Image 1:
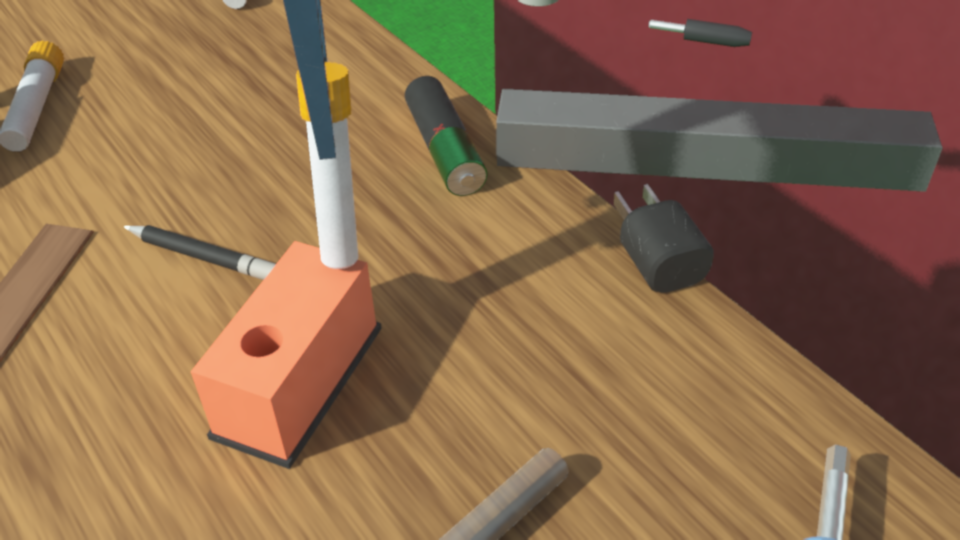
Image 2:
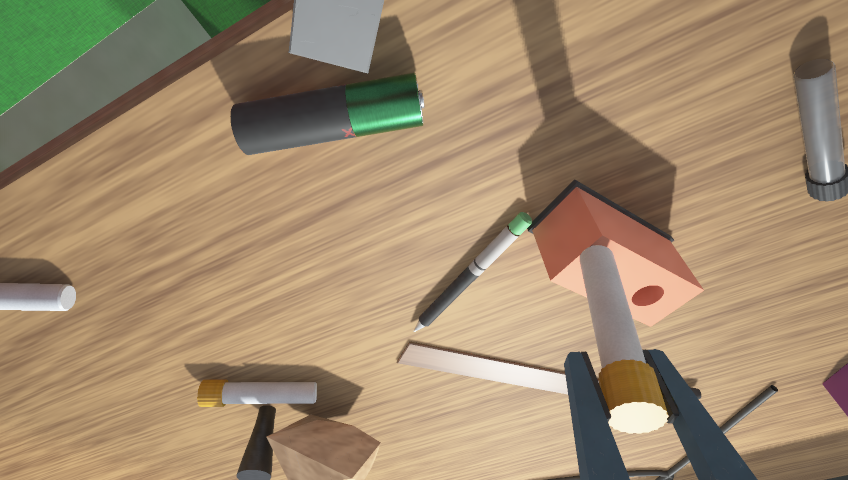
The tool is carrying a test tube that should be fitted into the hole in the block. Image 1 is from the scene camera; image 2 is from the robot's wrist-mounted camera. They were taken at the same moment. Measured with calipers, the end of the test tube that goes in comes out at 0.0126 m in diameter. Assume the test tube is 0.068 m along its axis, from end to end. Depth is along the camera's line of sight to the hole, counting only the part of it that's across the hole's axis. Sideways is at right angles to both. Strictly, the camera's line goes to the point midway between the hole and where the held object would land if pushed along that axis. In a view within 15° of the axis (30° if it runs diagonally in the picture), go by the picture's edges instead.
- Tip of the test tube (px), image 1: (340, 259)
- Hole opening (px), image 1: (261, 341)
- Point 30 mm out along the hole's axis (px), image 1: (244, 274)
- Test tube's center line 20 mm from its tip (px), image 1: (335, 209)
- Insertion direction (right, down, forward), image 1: [0.02, 0.71, 0.71]
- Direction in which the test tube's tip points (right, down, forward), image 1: [0.00, 0.83, 0.56]
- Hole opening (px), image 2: (647, 295)
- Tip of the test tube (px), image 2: (595, 256)
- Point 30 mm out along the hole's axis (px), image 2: (680, 354)
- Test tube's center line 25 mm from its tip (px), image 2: (607, 303)
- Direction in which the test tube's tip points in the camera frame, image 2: [0.13, -0.62, 0.78]
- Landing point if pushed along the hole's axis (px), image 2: (594, 252)
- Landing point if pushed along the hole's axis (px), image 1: (340, 264)
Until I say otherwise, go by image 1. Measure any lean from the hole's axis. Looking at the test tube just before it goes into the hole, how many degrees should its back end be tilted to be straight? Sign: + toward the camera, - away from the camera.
+10°
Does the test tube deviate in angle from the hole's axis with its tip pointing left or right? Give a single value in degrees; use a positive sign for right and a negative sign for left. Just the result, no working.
-4
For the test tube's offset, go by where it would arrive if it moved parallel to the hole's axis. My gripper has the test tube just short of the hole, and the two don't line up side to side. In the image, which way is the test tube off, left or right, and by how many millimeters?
Right, 30 mm
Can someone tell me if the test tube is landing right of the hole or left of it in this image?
It's landing right of it.
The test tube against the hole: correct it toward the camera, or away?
toward the camera
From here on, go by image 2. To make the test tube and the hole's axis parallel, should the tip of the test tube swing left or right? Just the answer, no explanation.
Left
